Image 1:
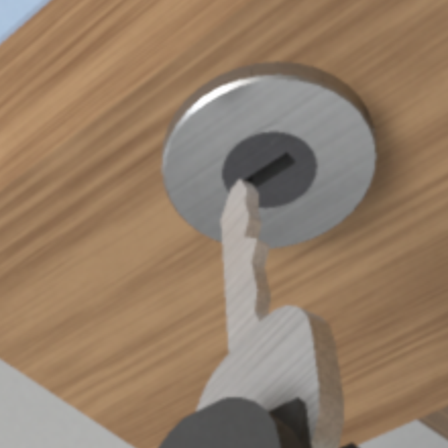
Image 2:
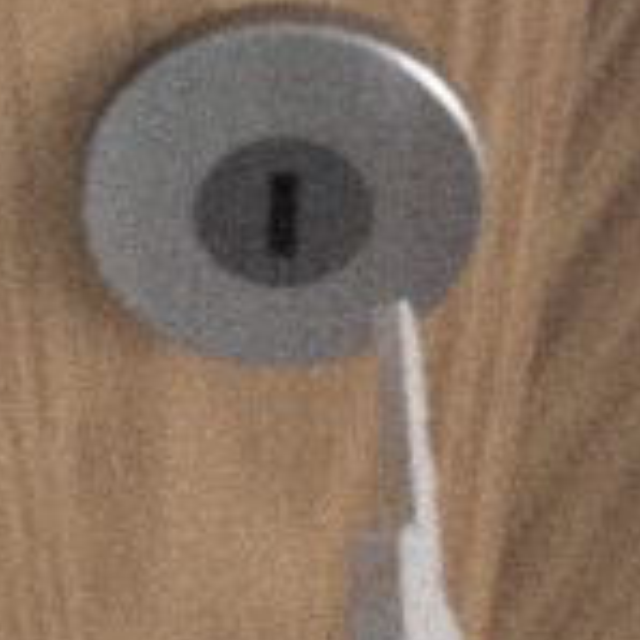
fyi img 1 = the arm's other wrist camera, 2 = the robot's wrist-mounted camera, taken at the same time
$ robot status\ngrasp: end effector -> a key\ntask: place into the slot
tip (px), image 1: [241, 187]
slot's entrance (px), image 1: [269, 171]
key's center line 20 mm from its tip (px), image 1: [250, 304]
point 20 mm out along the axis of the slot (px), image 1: [280, 275]
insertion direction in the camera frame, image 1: [0.00, -0.79, 0.61]
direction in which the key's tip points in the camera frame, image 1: [0.00, -0.79, 0.61]
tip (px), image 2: [397, 314]
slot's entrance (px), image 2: [283, 215]
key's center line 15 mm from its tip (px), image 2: [410, 470]
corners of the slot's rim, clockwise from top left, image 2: [267, 171], [300, 171], [298, 257], [267, 257]
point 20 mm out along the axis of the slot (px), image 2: [287, 407]
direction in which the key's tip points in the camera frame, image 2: [0.00, -0.79, 0.61]
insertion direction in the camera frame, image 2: [0.00, -0.79, 0.61]
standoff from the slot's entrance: 10.6 mm
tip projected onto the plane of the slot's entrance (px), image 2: [389, 218]
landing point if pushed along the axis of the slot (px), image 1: [237, 134]
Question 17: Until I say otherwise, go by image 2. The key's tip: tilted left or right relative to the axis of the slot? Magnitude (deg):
0°
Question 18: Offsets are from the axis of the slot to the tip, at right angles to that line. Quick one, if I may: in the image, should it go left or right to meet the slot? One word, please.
left
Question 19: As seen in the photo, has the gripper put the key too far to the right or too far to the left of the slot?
It has put it too far to the right.
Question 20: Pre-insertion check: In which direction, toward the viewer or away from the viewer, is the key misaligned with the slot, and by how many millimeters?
Away from the viewer, 0.9 mm
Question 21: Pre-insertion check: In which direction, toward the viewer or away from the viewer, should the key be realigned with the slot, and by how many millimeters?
Toward the viewer, 0.9 mm
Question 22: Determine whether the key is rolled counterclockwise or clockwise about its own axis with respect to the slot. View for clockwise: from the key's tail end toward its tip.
counterclockwise
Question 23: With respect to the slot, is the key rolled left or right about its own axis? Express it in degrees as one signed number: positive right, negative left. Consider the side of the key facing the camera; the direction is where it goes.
-19
